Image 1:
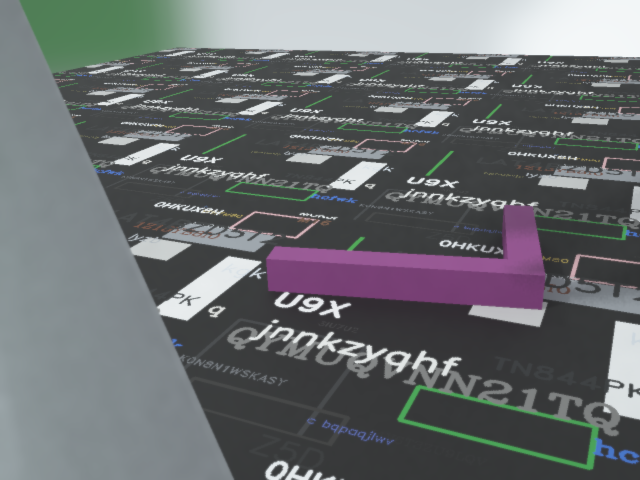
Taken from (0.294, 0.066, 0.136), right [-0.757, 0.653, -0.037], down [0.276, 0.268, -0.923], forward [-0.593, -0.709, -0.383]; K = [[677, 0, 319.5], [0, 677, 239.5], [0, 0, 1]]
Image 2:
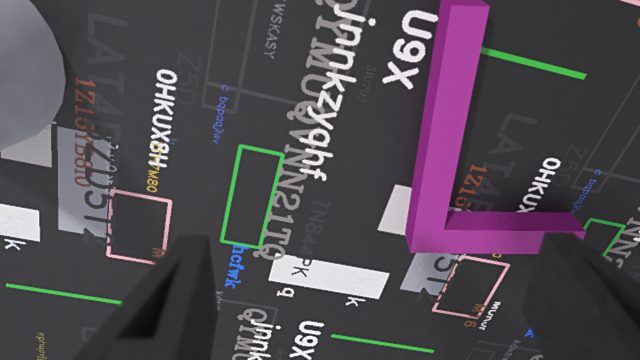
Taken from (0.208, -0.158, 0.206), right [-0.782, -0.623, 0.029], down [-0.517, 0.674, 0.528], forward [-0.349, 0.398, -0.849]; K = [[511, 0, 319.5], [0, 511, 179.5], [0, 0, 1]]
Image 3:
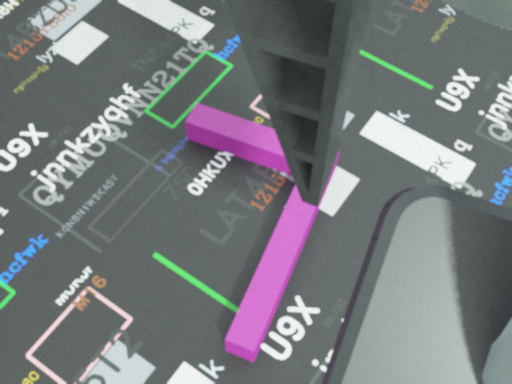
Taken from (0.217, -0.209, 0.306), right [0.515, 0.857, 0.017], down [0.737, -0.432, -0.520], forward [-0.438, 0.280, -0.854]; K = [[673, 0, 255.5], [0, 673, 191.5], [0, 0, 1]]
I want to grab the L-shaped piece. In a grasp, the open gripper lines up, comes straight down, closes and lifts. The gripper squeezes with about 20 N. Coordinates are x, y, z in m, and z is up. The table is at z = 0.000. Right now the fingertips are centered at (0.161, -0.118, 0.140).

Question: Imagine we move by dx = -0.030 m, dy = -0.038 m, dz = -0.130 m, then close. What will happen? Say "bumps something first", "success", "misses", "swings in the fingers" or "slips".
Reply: success

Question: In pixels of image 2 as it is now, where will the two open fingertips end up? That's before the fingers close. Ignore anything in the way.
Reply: (387, 13) and (531, 14)

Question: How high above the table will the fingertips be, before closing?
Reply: 0.009 m

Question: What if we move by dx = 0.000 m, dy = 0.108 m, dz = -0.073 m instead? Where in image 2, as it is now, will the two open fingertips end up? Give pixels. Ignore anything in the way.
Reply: (86, 314) and (234, 312)

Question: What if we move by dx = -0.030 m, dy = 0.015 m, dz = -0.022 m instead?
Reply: (300, 308) and (527, 305)

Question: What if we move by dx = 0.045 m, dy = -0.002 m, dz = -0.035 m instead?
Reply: (51, 46) and (330, 47)

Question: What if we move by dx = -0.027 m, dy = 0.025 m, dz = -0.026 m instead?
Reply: (266, 312) and (483, 310)

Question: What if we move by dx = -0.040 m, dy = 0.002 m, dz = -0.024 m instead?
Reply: (368, 288) and (594, 285)

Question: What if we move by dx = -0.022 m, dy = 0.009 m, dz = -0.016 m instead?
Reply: (288, 296) and (535, 293)
